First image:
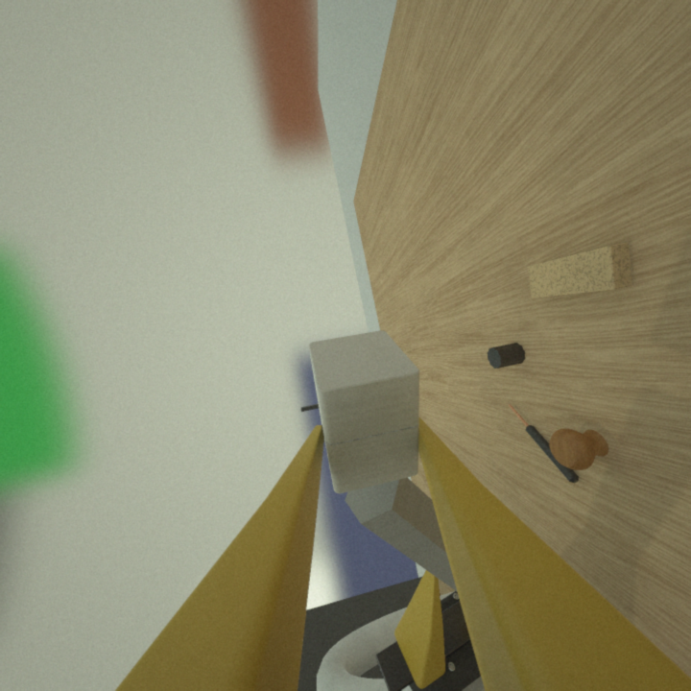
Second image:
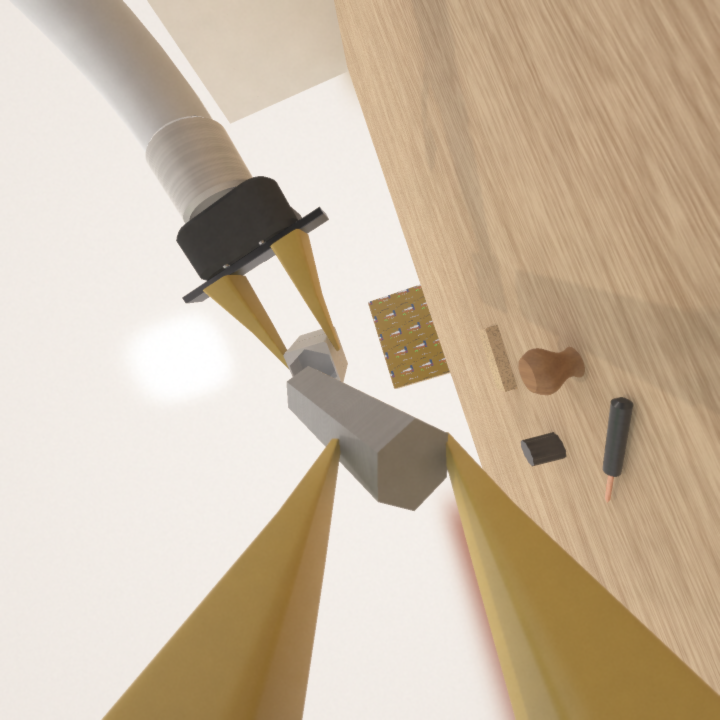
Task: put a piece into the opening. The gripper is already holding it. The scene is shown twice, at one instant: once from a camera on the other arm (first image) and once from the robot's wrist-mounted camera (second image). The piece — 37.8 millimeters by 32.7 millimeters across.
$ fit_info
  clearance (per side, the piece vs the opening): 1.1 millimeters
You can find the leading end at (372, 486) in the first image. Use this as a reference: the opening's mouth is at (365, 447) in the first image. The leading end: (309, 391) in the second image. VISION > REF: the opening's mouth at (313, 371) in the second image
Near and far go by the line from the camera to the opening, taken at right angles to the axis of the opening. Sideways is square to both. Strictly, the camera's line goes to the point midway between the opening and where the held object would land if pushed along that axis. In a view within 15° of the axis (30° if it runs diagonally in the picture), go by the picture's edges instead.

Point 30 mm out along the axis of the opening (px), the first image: (369, 490)
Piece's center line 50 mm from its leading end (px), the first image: (419, 524)
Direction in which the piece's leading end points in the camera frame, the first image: [-0.62, -0.67, -0.41]
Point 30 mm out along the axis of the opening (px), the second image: (305, 387)
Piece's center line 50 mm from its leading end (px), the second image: (336, 410)
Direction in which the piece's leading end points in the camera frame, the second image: [-0.47, -0.14, 0.87]
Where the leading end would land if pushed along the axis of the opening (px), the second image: (317, 373)
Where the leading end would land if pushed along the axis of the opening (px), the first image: (368, 442)
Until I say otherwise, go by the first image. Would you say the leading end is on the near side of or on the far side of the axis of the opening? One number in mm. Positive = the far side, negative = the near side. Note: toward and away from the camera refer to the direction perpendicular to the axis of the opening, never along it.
3.5
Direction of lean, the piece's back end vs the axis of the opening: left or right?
Right
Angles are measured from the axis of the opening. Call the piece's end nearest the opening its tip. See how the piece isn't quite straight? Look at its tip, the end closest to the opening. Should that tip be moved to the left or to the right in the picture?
Right
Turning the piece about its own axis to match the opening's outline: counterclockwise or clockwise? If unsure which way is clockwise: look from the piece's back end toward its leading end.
Counterclockwise
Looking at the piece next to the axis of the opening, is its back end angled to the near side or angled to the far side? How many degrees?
Far side, 6°
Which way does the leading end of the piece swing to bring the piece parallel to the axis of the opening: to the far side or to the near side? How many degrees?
Far side, 6°
